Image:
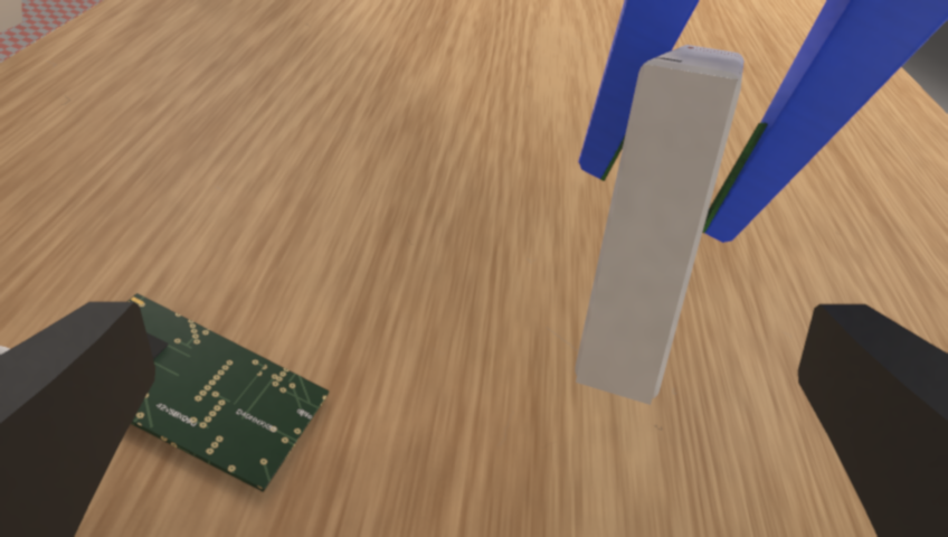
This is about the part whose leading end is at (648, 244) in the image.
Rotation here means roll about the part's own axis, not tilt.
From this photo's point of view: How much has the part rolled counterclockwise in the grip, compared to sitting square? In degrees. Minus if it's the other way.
18
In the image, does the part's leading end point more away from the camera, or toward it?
toward
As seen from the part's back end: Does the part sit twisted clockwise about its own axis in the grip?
yes
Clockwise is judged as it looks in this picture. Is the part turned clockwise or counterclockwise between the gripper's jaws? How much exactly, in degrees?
counterclockwise, 18 deg
